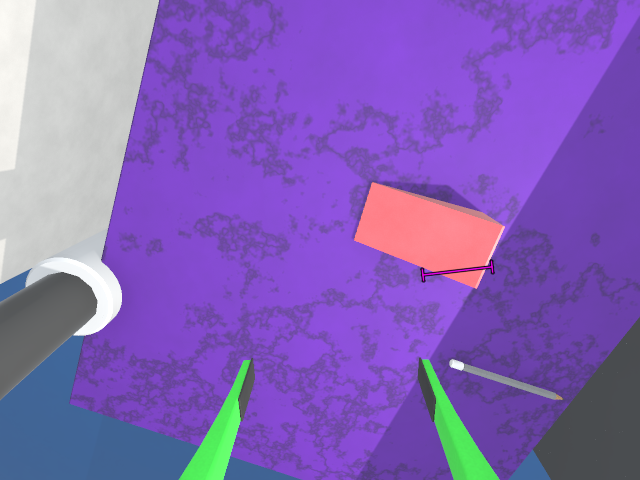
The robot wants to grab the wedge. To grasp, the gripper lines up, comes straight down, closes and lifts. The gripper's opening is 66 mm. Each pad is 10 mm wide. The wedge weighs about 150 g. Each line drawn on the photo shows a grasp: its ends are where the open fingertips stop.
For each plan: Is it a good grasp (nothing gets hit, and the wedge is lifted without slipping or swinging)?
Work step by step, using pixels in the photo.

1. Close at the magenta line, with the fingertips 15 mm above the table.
Open fingertips: (422, 274) and (492, 266)
Way in: clear.
The fingers overlap it by 33 mm from their tips.
They meet a corner or a slope.
That's too steep for friction to hold.
Answer: No
